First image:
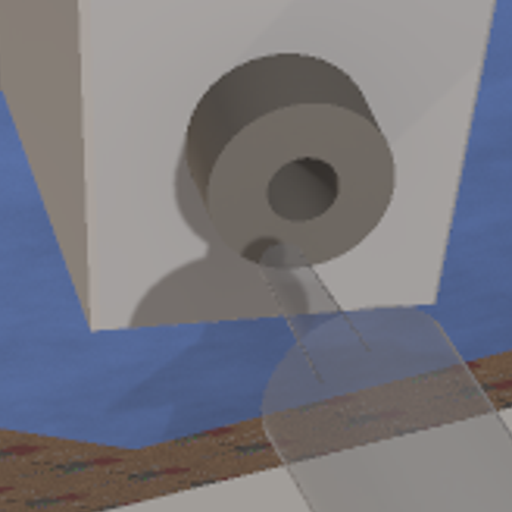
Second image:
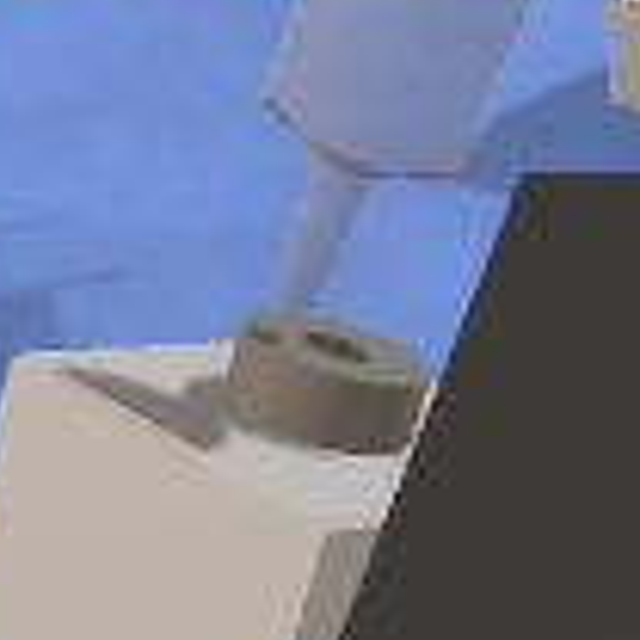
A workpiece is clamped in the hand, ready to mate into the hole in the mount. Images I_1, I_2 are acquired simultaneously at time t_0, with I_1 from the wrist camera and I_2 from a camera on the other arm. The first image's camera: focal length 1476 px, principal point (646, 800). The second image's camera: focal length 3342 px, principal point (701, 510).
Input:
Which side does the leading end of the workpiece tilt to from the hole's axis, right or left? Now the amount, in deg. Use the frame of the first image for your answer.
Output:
6° left
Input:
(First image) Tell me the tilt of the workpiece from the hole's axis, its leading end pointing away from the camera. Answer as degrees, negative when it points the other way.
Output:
-2
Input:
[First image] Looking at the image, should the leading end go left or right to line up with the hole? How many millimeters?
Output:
4.5 mm right
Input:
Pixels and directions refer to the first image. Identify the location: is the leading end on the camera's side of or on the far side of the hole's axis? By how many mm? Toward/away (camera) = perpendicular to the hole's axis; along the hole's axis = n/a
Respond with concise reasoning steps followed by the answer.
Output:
The first image: leading end at (280, 262), hole at (303, 190)
The second image: leading end at (290, 301), hole at (337, 347)
Let g be the gap along the axis, d the offset away from the first image's camera, and s the offset to the right in the first image
s ≈ -4.5 mm
In the first image it looks 4.5 mm out along the axis: 0.66 g + 0.75 d + 0.02 s = 4.5
In the second image it looks 2.5 mm out along the axis: 0.96 g - 0.26 d - 0.05 s = 2.5
Solving: g = 3.3 mm, d = 3.3 mm
Final answer: 3.3 mm to the far side
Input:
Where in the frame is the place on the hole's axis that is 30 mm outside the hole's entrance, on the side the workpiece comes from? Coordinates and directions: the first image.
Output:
(421, 440)
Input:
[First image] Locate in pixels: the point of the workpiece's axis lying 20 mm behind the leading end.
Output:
(379, 421)
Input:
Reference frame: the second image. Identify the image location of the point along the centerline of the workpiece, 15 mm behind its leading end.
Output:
(355, 143)
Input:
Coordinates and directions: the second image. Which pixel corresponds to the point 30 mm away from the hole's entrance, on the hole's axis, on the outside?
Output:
(439, 16)
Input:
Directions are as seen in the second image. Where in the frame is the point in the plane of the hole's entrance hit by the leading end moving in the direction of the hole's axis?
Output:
(279, 337)
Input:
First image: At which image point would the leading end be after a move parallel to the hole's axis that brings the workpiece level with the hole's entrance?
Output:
(269, 236)
